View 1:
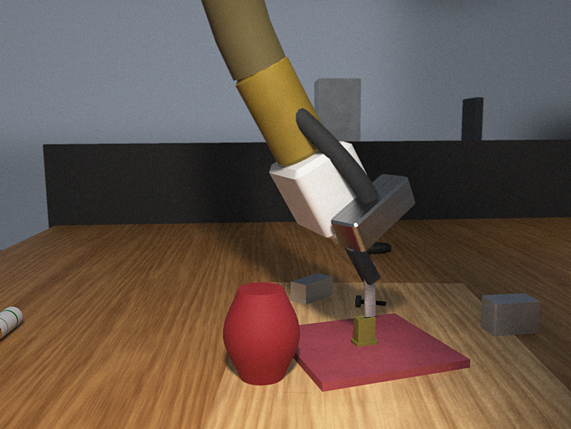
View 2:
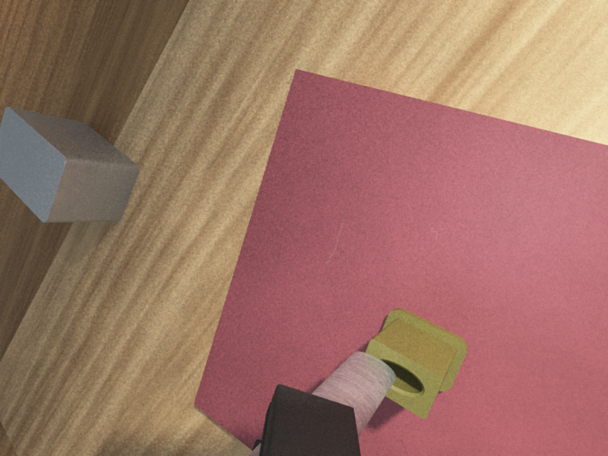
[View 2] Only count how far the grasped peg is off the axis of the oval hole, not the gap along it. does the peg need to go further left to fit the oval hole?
no
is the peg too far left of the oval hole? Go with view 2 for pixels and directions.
yes
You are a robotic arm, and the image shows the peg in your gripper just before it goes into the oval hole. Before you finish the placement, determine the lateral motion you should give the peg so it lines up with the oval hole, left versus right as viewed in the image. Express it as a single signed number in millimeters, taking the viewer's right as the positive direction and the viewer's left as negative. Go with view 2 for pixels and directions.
+4.7 mm
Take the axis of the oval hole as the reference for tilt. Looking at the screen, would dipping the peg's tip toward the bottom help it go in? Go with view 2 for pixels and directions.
Yes
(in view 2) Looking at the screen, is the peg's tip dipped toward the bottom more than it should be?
No
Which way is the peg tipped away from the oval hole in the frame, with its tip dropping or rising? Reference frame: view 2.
rising
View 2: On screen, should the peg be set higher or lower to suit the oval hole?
lower
